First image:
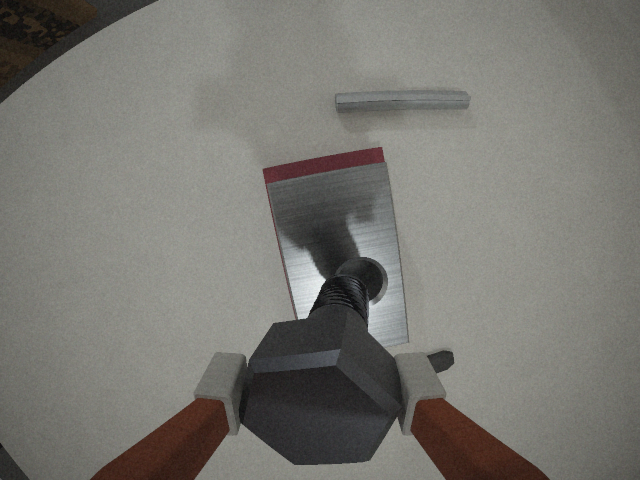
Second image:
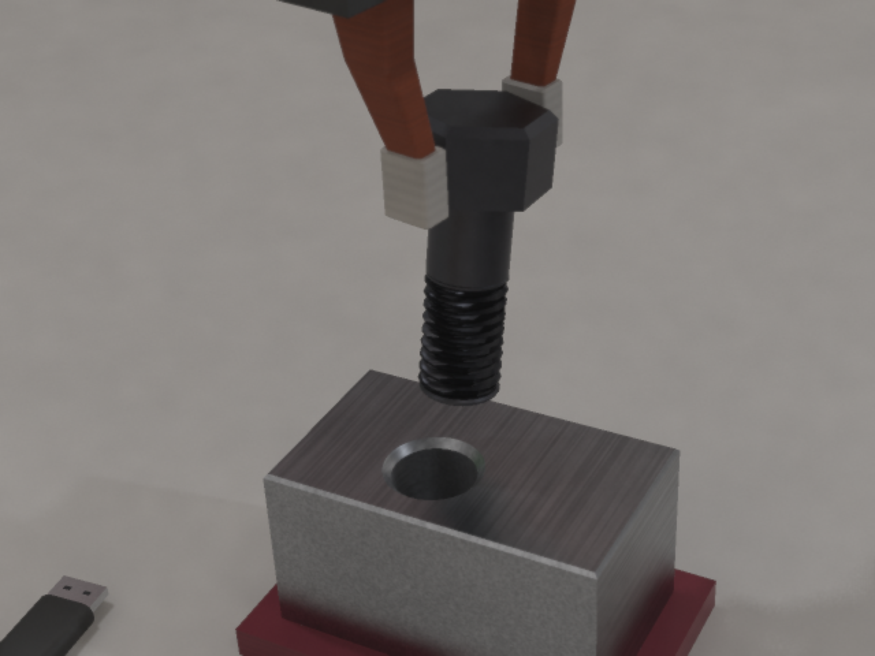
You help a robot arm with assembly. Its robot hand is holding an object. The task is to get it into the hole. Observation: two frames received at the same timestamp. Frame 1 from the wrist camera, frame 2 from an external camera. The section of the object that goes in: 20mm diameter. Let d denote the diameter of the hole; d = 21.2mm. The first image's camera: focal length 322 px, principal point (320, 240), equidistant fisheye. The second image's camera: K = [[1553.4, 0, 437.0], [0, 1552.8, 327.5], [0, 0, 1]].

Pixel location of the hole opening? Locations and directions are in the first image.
(360, 283)
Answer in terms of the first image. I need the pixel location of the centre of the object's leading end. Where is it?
(344, 296)
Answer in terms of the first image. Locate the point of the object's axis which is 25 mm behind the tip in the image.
(337, 325)
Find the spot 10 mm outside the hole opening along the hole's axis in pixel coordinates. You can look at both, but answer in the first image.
(363, 291)
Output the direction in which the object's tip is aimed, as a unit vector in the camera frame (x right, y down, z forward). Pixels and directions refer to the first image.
[0.16, -0.20, 0.97]
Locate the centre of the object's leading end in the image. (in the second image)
(458, 388)
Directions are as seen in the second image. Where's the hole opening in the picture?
(433, 467)
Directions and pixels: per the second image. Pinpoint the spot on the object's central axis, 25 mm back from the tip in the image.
(465, 293)
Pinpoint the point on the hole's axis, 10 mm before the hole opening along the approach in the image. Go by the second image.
(431, 434)
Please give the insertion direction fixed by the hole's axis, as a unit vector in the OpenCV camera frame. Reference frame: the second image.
[0.05, 0.85, 0.53]
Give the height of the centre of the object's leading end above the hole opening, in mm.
19
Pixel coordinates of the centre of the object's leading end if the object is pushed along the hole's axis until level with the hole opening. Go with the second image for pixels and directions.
(461, 452)
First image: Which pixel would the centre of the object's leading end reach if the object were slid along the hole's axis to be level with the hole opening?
(341, 280)
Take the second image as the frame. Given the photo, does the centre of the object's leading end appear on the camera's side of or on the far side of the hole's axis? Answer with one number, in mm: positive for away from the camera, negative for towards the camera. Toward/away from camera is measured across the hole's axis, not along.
6
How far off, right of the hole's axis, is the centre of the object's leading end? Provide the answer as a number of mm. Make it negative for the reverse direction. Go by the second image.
7
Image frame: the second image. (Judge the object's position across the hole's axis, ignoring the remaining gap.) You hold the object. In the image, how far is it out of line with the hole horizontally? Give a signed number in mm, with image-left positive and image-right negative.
-7 mm
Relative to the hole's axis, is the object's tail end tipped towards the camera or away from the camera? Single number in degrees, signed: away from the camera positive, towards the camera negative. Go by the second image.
7
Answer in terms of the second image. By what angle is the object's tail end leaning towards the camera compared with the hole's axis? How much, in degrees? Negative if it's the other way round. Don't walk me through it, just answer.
-7
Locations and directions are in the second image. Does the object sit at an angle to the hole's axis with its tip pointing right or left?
left
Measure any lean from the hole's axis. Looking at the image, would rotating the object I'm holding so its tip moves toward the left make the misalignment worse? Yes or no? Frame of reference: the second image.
Yes
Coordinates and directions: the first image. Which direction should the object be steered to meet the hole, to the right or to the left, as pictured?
It should be steered to the right.
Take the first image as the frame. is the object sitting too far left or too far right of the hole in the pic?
too far left
